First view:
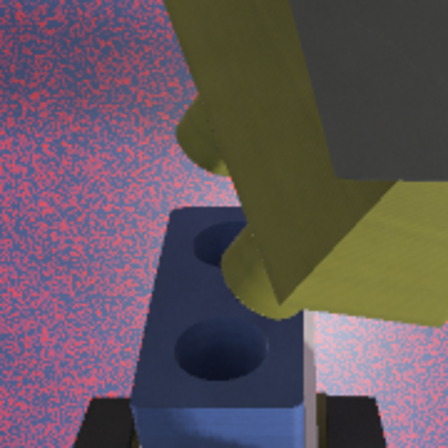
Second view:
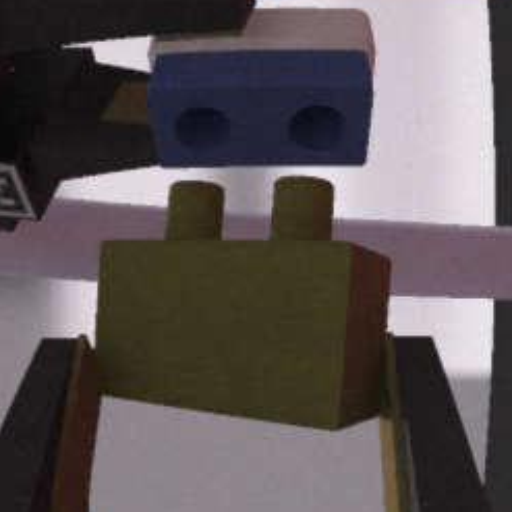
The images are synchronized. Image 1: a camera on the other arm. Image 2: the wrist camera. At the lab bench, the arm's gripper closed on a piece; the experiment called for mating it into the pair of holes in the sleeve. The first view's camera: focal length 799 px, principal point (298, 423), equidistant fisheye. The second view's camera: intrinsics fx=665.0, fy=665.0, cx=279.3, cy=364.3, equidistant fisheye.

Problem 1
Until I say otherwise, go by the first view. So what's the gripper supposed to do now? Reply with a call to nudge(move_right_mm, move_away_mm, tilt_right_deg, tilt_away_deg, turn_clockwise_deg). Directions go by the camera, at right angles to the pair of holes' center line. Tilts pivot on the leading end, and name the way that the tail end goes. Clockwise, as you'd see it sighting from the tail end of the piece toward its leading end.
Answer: nudge(-1.1, 1.7, -33, 9, 24)
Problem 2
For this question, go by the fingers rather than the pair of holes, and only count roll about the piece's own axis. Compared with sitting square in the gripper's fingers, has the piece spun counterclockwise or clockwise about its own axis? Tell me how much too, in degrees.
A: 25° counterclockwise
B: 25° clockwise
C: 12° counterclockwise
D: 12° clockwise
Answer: A
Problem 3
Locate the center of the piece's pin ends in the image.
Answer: (232, 213)
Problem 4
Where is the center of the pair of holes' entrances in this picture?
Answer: (227, 291)
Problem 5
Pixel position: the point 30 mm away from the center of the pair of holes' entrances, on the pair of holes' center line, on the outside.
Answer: (209, 32)
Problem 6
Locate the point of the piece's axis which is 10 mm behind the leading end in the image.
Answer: (287, 143)
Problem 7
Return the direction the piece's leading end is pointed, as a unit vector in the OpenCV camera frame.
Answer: [-0.56, 0.50, 0.66]
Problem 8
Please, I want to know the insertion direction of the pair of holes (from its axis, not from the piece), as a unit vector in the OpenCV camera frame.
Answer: [0.00, 0.67, 0.74]
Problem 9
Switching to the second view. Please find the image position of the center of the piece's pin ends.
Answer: (248, 182)
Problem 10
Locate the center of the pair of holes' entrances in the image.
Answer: (260, 128)
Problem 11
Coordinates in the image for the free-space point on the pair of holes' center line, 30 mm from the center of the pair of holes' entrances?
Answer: (255, 274)
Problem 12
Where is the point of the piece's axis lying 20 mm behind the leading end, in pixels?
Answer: (238, 315)
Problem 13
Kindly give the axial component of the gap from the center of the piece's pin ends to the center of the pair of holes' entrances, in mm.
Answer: 11.3
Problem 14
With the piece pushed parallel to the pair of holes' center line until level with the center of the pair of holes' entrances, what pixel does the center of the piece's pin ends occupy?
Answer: (251, 134)
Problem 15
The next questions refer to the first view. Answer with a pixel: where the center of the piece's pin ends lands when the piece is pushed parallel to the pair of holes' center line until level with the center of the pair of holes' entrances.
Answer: (237, 300)
